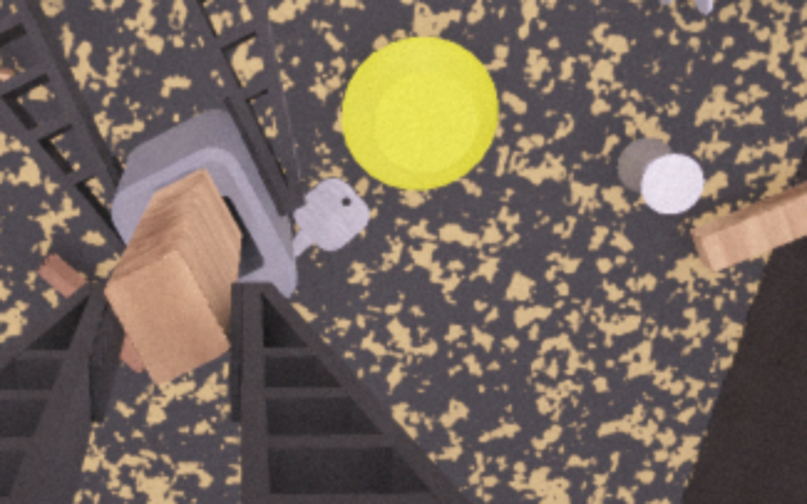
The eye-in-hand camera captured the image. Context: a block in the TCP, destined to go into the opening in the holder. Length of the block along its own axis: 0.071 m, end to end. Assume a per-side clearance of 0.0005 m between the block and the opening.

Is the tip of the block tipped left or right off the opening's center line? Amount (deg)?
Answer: right, 2.0°
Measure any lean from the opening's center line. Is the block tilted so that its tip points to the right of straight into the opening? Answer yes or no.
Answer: yes
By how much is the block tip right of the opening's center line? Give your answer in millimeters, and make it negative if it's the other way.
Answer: -5
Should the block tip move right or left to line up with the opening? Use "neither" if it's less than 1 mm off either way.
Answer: right
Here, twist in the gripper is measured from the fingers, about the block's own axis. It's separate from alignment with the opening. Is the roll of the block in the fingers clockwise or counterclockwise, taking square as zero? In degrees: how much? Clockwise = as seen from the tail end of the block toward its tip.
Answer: counterclockwise, 27.0°
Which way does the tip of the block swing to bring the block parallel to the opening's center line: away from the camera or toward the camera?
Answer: toward
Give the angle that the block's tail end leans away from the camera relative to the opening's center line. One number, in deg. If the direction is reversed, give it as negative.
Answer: -5.6
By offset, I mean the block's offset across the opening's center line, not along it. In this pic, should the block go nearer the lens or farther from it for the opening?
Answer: Farther
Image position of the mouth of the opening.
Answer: (219, 243)
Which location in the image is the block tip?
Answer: (197, 216)
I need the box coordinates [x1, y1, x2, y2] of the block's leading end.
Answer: [150, 166, 243, 265]
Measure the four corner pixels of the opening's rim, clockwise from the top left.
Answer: (170, 222), (228, 193), (267, 264), (210, 293)
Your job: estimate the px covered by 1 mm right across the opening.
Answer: 4.8
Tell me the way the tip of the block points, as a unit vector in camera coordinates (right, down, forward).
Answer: [0.04, -0.15, 0.99]
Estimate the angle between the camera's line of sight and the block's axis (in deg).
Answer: 12.6°
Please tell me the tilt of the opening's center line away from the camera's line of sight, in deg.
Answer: 19.1°
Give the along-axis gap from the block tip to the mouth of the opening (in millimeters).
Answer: 4 mm
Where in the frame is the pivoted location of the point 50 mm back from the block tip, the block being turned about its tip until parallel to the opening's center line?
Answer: (187, 310)
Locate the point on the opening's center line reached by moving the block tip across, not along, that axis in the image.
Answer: (218, 249)
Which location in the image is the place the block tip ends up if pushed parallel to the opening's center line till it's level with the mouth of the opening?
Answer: (197, 211)
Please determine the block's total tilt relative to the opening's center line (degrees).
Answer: 5.9°
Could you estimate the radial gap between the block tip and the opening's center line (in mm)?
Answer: 8 mm
